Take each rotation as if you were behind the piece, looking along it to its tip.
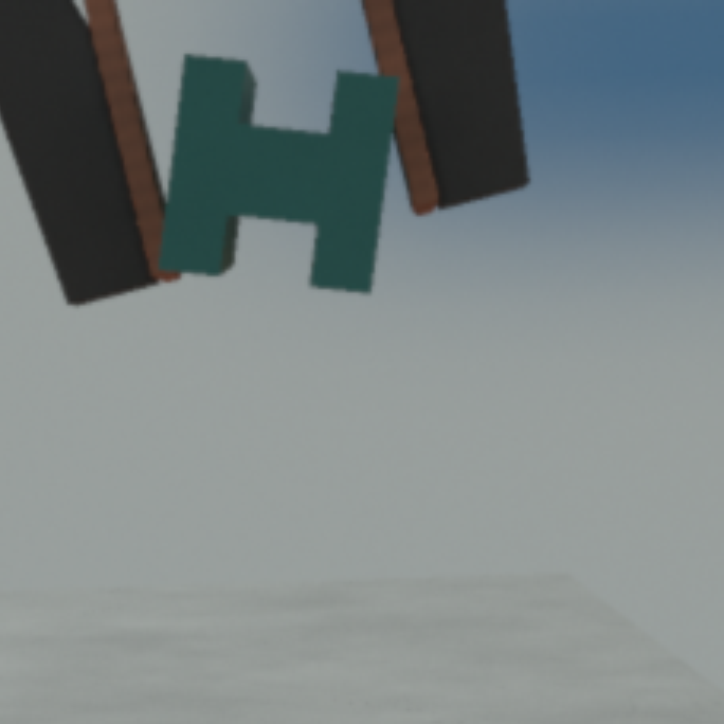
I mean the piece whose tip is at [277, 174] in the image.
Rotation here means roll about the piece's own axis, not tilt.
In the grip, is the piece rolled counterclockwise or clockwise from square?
Counterclockwise
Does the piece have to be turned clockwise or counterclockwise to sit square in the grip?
Clockwise
